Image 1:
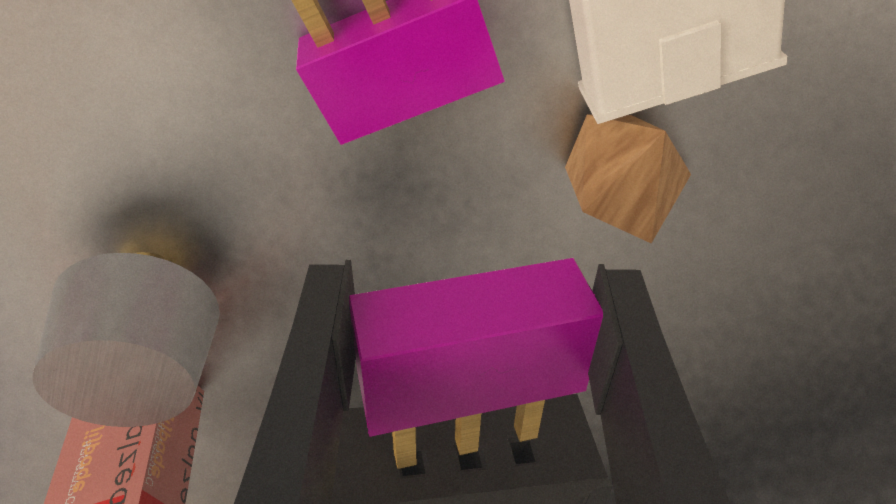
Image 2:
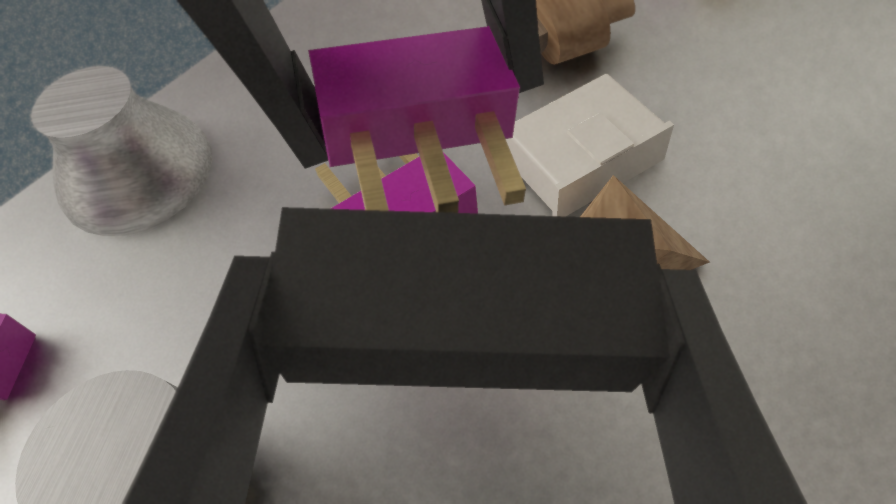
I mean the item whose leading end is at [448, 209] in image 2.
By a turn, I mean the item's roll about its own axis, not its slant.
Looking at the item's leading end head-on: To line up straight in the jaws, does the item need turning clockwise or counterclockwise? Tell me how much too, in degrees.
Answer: counterclockwise, 15 degrees

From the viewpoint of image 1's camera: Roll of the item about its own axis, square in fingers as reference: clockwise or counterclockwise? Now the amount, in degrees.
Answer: counterclockwise, 15 degrees
